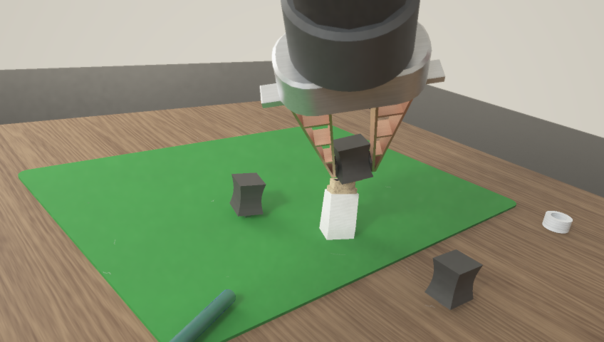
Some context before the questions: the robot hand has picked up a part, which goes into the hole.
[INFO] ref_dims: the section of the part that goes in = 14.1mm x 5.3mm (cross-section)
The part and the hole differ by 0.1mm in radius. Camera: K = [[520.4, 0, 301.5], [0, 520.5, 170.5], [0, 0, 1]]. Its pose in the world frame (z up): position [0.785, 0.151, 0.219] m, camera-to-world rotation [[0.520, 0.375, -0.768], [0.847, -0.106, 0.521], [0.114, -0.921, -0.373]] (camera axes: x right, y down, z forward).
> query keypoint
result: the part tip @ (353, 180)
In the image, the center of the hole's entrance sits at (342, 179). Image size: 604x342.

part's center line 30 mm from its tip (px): (350, 147)
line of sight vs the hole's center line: 76°
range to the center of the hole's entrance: 44.8 cm
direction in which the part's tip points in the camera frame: [0.14, 0.88, 0.45]
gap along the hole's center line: 4 mm
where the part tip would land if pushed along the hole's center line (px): (353, 185)
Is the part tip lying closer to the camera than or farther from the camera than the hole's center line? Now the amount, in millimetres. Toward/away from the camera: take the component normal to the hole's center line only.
Can't tell exactly from this view: probably between 19 mm closer and 4 mm closer. I'd look again from closer, or from another side.
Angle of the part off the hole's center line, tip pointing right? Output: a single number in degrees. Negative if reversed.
10
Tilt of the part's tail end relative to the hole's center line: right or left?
left
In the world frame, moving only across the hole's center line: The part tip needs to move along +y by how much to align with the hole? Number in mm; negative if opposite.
2
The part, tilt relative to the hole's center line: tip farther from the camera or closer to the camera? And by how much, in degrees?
farther, 15°
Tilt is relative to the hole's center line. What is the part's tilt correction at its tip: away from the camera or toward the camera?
The tip needs 15° toward the camera.
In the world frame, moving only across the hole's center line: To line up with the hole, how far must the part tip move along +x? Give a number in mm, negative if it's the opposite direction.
-17
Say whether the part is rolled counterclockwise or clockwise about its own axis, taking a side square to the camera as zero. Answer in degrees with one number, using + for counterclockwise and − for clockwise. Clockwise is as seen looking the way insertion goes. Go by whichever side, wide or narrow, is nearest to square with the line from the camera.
16
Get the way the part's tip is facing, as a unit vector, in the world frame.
[0.06, 0.25, -0.97]
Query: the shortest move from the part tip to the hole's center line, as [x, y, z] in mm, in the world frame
[-17.4, 2.3, -2.7]
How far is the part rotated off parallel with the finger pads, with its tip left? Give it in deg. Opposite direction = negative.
0
